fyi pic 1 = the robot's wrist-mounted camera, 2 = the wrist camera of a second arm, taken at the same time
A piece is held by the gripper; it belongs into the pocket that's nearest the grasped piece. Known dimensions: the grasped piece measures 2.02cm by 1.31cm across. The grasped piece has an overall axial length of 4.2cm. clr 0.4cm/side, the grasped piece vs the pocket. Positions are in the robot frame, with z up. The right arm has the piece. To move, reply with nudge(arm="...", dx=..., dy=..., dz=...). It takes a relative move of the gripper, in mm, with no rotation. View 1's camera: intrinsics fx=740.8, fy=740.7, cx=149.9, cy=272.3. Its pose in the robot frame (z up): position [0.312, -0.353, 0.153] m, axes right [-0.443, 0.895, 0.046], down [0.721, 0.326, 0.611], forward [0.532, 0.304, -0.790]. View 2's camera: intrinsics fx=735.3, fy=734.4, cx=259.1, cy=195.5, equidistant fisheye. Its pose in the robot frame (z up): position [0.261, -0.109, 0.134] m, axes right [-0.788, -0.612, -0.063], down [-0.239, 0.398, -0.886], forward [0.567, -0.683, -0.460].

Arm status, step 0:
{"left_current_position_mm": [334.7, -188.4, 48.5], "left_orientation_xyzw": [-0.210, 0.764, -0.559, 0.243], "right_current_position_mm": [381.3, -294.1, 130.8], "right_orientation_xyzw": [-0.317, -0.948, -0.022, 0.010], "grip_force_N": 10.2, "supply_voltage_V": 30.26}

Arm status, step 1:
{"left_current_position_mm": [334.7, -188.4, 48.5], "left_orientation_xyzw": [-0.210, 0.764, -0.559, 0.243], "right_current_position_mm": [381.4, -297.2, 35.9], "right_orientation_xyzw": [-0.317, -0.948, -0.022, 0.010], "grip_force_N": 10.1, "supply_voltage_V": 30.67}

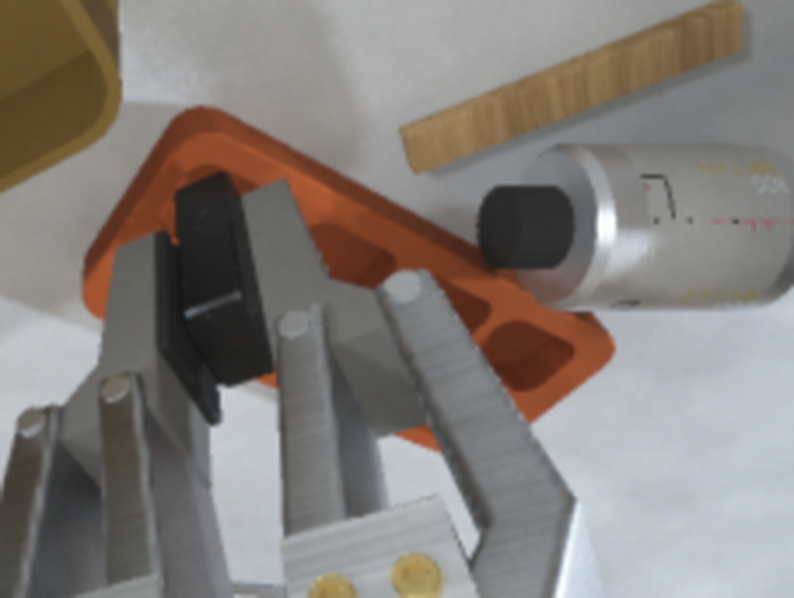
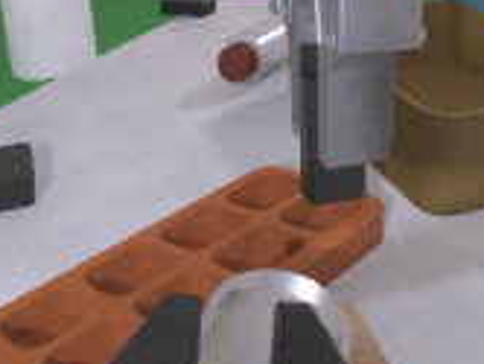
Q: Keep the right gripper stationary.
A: nudge(arm="right", dx=0.0, dy=0.0, dz=0.0)
